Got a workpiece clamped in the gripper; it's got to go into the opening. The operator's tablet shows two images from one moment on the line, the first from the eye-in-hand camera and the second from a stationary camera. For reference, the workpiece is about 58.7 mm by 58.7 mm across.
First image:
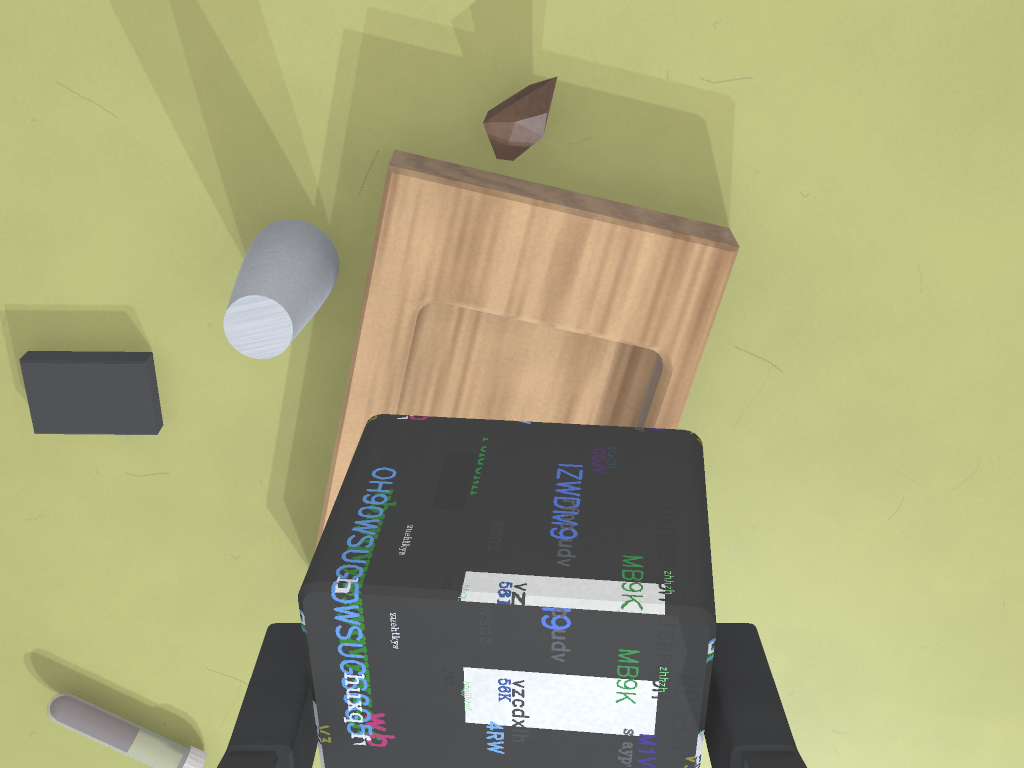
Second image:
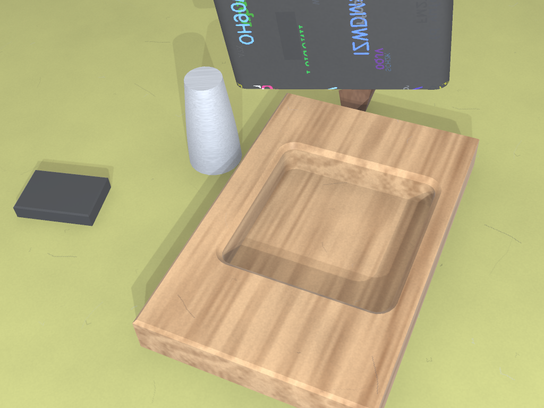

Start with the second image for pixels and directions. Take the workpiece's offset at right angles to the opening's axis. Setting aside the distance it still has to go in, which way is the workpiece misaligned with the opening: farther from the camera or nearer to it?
Farther

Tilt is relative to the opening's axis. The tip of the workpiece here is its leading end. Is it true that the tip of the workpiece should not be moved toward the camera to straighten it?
No

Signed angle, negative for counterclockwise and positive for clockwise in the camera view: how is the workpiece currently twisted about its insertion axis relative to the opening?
-13°

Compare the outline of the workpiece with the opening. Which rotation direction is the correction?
Clockwise

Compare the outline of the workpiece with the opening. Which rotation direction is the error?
Counterclockwise

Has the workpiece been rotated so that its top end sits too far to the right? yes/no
no

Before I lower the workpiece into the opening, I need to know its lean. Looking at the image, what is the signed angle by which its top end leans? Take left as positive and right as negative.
6°

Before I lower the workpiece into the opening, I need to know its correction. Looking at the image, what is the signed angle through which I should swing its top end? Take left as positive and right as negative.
-6°

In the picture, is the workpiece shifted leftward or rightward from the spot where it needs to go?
It's shifted rightward.

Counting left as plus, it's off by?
-4.9 mm

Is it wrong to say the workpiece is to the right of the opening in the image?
No
